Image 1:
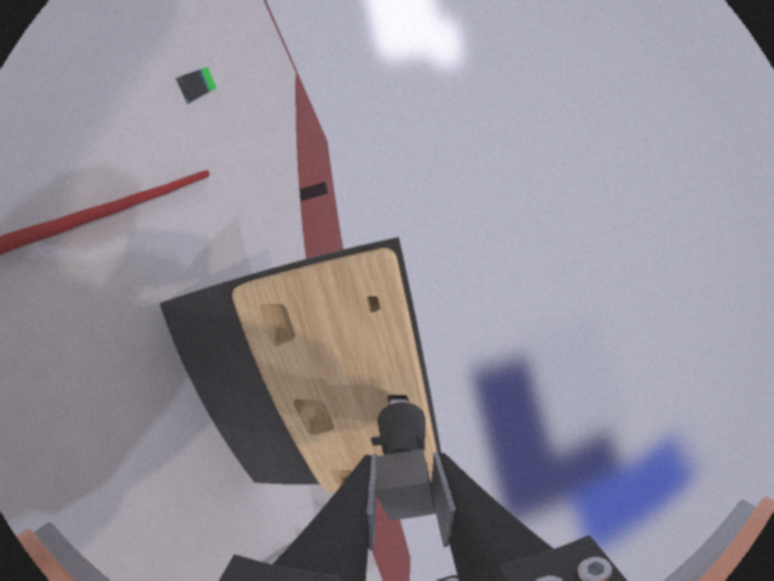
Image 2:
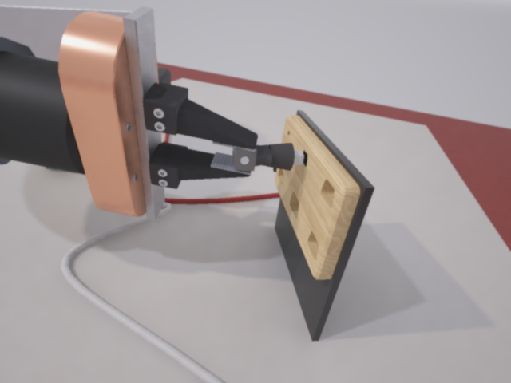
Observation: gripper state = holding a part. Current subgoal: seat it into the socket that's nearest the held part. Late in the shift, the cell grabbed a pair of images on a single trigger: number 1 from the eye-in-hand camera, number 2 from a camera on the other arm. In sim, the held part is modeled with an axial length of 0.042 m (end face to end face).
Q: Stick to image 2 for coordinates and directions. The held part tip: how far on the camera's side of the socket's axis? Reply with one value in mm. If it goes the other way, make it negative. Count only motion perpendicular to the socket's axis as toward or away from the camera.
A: 0.2

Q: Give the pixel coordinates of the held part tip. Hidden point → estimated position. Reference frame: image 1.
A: [400, 408]

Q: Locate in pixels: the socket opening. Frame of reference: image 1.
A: [399, 405]

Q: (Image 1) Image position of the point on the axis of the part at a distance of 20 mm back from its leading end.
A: [403, 446]

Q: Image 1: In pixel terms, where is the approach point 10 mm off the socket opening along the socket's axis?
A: [400, 422]

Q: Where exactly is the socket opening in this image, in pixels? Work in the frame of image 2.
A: [304, 157]

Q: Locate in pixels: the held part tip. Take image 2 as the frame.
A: [301, 157]

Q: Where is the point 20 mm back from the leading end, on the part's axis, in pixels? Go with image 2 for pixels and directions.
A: [270, 155]

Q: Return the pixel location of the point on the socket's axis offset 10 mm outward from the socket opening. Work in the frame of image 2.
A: [289, 157]

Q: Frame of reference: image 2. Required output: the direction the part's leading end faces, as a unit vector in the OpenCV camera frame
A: [0.98, 0.03, 0.19]

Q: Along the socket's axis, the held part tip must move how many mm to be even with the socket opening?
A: 2.4 mm

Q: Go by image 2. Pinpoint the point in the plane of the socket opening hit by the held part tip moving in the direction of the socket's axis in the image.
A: [304, 157]

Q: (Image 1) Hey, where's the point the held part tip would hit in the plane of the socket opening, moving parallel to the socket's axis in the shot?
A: [400, 405]
